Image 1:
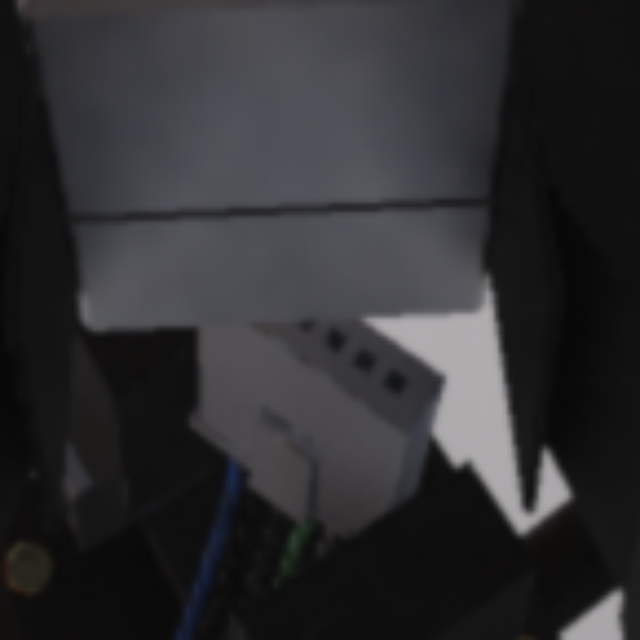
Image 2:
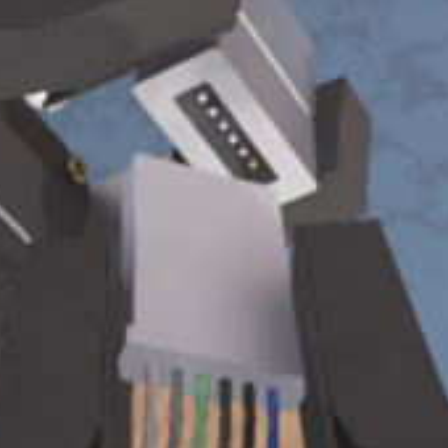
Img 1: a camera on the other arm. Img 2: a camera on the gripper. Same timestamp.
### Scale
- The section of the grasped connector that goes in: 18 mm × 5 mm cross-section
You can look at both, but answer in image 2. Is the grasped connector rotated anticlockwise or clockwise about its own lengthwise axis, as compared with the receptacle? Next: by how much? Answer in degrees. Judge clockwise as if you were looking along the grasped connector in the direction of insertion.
anticlockwise, 37°
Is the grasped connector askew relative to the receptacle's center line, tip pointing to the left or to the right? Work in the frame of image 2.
left
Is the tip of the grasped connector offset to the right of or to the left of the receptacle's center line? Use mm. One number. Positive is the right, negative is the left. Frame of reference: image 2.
-3
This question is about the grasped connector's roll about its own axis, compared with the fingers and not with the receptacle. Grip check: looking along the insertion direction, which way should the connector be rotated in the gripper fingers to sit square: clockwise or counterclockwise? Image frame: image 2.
Counterclockwise
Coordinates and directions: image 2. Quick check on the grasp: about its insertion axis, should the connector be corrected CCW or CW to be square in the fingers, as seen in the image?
CCW
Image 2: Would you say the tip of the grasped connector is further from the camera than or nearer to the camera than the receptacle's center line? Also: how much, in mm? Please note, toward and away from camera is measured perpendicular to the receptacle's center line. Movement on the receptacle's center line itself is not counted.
nearer, 1 mm
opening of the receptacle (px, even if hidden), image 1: (281, 233)
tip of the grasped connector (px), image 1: (319, 330)
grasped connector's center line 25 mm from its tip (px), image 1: (306, 449)
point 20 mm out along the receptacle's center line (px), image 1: (286, 374)
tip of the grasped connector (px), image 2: (201, 185)
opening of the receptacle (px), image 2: (227, 139)
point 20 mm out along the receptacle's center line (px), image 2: (218, 250)
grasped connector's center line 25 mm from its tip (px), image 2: (211, 344)
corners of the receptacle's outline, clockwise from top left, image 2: (170, 97), (207, 80), (281, 179), (246, 194)
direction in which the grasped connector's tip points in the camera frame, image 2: [-0.06, -0.63, 0.77]
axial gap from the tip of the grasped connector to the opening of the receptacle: 10 mm
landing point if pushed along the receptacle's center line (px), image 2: (206, 132)
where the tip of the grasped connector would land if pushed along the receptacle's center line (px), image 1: (319, 254)
